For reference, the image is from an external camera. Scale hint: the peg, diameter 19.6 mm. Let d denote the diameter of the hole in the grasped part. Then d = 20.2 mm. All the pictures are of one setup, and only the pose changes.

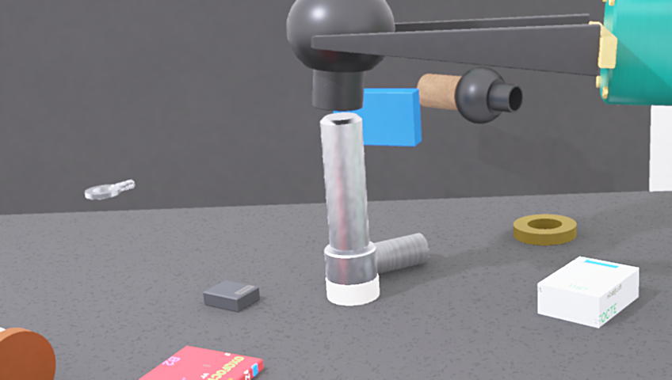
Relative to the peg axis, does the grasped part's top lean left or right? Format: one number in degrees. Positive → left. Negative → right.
-6.1
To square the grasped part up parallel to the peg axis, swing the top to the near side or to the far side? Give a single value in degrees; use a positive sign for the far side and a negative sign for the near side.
1.7
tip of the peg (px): (340, 116)
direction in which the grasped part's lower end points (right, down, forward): [-0.04, 0.95, 0.31]

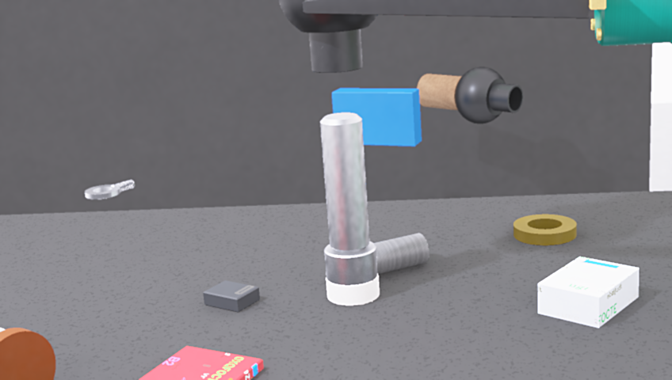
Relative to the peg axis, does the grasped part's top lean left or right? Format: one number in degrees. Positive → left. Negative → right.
0.0
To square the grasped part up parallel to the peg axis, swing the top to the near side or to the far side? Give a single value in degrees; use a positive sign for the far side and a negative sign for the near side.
0.0
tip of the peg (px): (340, 116)
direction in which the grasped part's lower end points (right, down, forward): [0.07, 0.96, 0.28]

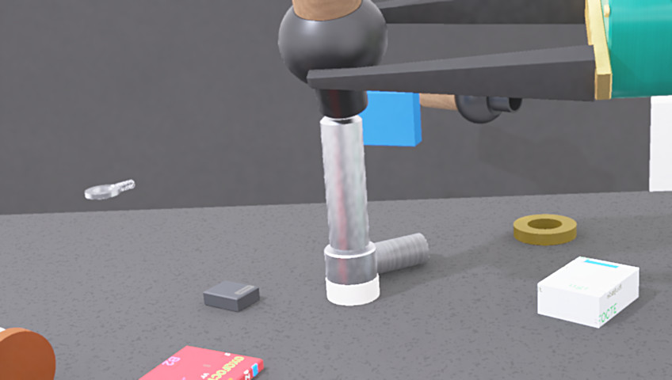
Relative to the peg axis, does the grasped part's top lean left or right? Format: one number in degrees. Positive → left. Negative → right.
4.2
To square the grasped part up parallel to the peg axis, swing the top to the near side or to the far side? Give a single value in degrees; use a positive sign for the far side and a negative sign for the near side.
21.1
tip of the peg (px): (340, 116)
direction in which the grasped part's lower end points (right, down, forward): [0.14, 0.78, 0.61]

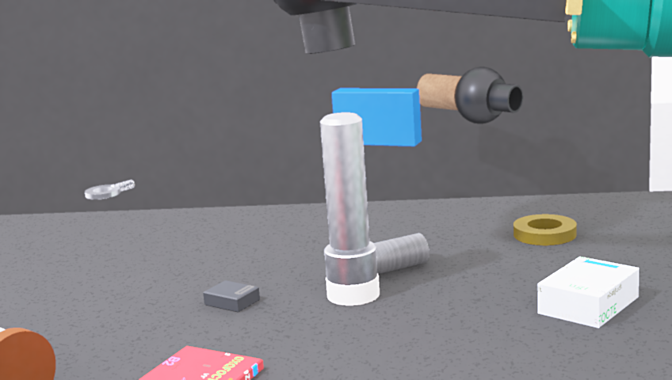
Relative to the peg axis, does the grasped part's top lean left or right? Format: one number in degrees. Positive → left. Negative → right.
5.5
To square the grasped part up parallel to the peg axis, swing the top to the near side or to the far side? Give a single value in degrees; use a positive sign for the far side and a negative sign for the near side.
-3.2
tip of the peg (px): (340, 116)
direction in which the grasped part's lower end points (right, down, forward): [0.17, 0.96, 0.23]

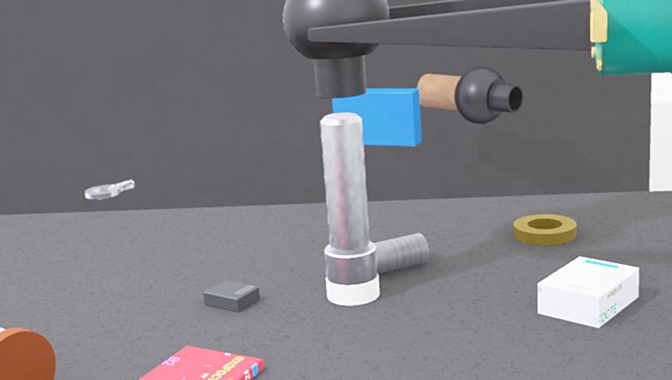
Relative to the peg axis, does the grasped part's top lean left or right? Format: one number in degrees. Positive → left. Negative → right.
0.1
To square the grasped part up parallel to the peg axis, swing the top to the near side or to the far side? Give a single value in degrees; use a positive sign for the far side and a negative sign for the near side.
-0.1
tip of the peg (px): (340, 116)
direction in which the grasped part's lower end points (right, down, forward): [0.07, 0.96, 0.28]

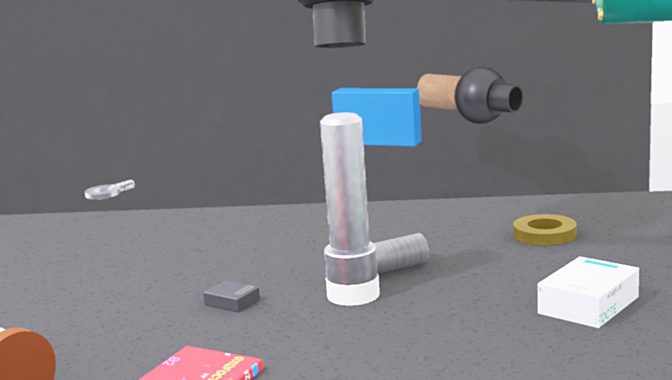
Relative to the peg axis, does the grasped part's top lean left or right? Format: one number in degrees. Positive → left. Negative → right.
-1.3
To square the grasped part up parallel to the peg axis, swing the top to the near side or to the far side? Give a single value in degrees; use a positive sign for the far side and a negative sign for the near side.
-12.4
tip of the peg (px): (340, 116)
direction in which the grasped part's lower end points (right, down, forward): [0.05, 1.00, 0.07]

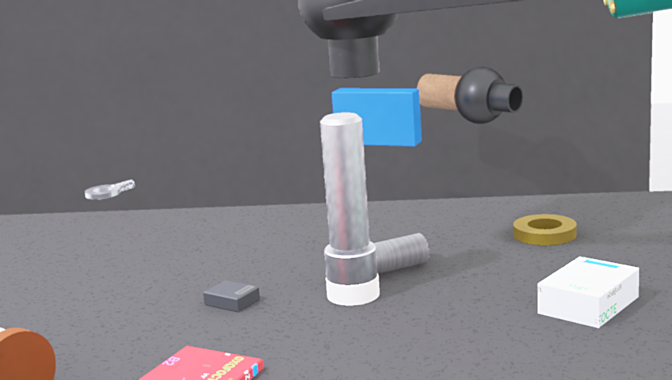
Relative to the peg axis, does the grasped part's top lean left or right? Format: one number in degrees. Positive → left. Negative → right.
0.1
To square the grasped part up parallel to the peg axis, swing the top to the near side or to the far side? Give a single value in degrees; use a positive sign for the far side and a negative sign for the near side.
0.4
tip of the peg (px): (340, 116)
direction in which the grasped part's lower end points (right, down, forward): [0.07, 0.95, 0.29]

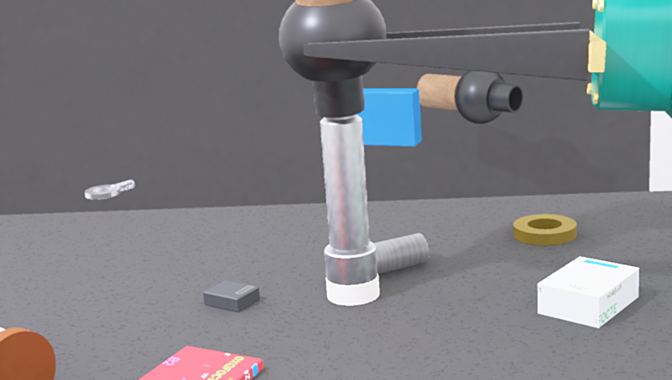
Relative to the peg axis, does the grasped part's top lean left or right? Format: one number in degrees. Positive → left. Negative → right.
1.7
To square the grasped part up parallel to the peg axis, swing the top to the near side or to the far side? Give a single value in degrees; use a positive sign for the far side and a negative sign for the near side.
6.3
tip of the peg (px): (340, 116)
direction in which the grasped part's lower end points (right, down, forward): [0.10, 0.92, 0.38]
